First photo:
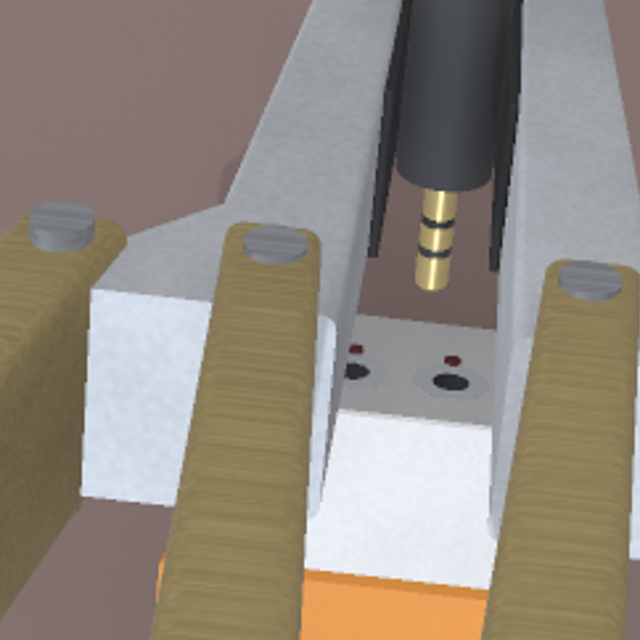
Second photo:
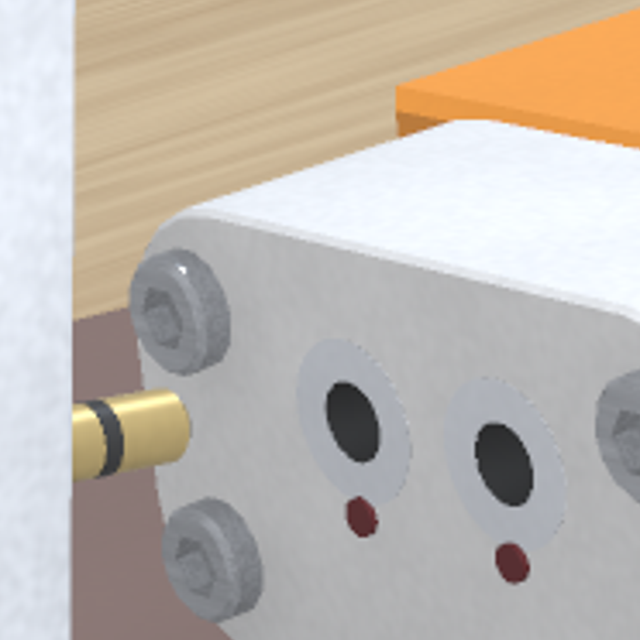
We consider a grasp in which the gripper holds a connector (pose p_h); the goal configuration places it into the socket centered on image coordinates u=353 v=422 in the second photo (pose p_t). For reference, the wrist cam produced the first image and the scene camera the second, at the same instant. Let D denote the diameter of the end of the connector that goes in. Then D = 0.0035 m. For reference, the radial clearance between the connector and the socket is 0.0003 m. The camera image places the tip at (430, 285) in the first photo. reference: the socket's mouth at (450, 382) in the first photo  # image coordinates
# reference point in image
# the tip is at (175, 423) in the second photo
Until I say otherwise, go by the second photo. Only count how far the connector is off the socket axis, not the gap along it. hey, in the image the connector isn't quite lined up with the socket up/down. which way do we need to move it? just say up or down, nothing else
down

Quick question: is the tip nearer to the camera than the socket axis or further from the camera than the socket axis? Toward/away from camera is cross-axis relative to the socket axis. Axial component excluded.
Nearer

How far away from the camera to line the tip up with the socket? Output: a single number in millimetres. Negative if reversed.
+5.0

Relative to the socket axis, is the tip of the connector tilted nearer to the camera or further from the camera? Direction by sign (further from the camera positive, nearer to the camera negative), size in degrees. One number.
+3
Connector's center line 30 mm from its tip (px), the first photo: (460, 26)
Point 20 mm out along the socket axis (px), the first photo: (471, 210)
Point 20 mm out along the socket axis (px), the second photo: (18, 548)
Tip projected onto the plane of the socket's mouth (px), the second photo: (388, 345)
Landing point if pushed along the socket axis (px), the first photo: (417, 398)
